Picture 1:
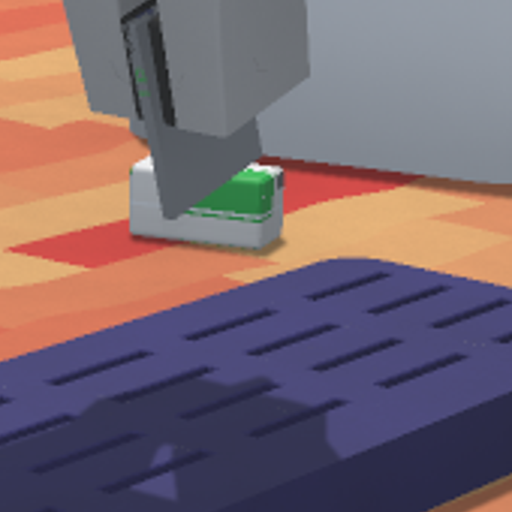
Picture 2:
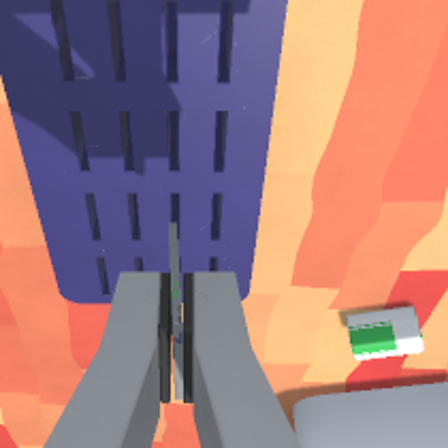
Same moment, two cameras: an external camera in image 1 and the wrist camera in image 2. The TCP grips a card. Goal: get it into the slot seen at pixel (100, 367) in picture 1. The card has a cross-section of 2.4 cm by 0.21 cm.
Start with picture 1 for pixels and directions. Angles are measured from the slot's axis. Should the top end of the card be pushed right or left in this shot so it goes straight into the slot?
Right.
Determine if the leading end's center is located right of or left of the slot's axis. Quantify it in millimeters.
right, 17 mm
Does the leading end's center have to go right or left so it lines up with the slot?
left
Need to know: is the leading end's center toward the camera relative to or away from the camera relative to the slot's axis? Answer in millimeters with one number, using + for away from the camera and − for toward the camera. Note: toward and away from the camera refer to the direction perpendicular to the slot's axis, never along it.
2
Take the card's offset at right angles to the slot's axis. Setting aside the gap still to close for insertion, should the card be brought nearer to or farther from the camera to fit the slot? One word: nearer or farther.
nearer
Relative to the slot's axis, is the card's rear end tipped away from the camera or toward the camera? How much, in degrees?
toward, 10°
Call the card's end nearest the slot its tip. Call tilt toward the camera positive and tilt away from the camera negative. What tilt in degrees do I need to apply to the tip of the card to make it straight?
+10°
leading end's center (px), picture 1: (214, 187)
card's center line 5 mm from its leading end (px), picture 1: (208, 158)
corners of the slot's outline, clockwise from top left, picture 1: (44, 381), (141, 349), (154, 353), (57, 385)
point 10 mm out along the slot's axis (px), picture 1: (101, 306)
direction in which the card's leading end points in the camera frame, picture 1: [0.16, 0.85, 0.51]
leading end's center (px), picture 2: (173, 259)
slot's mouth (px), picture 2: (220, 143)
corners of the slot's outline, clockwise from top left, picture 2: (216, 111), (226, 111), (223, 172), (214, 172)
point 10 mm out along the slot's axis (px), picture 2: (221, 171)
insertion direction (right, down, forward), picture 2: [0.00, -0.70, 0.71]
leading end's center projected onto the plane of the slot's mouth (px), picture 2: (175, 171)
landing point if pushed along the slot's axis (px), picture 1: (208, 367)
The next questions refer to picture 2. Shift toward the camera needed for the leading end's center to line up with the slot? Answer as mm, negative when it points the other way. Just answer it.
12
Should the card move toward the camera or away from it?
toward
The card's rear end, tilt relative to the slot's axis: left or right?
right
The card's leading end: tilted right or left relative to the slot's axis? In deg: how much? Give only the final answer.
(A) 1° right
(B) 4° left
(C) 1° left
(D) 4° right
B
